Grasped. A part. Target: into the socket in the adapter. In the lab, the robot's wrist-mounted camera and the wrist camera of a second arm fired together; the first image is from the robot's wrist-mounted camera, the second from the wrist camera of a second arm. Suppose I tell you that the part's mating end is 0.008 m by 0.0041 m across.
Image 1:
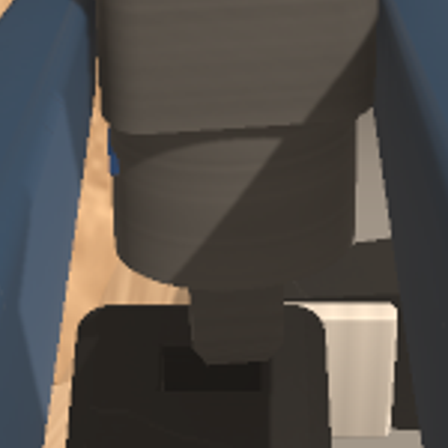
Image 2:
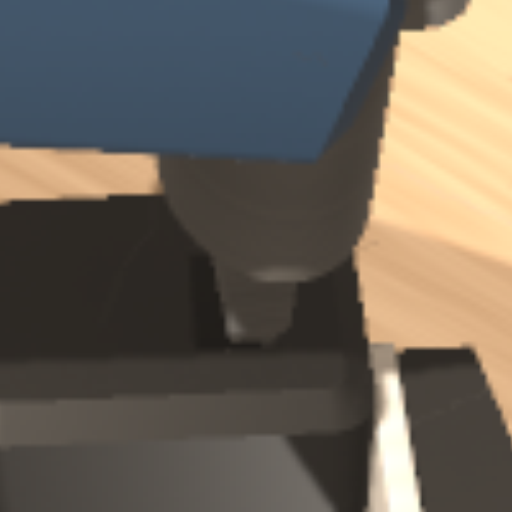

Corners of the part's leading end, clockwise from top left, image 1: [205, 342], [264, 338], [268, 360], [208, 365]

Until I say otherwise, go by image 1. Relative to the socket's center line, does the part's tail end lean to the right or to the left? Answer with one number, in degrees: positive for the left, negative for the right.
0
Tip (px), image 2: [245, 311]

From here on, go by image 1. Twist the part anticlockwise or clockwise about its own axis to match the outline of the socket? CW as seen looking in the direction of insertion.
Clockwise

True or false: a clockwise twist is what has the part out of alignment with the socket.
False
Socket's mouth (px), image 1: [211, 365]
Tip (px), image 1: [236, 351]
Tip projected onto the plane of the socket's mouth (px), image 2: [245, 320]
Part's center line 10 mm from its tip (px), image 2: [257, 198]
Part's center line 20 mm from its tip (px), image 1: [234, 172]
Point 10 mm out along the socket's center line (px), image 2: [230, 186]

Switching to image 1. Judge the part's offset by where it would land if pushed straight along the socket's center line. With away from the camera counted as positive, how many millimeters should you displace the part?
-0.8 mm
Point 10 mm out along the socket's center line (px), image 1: [210, 285]
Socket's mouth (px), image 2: [231, 296]

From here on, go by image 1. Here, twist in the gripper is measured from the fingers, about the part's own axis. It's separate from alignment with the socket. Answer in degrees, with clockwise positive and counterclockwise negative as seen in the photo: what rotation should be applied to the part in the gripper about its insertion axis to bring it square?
+5°
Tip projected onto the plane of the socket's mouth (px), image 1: [236, 358]

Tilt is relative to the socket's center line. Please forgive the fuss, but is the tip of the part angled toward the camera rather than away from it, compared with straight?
Yes

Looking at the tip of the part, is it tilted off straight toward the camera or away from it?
Toward
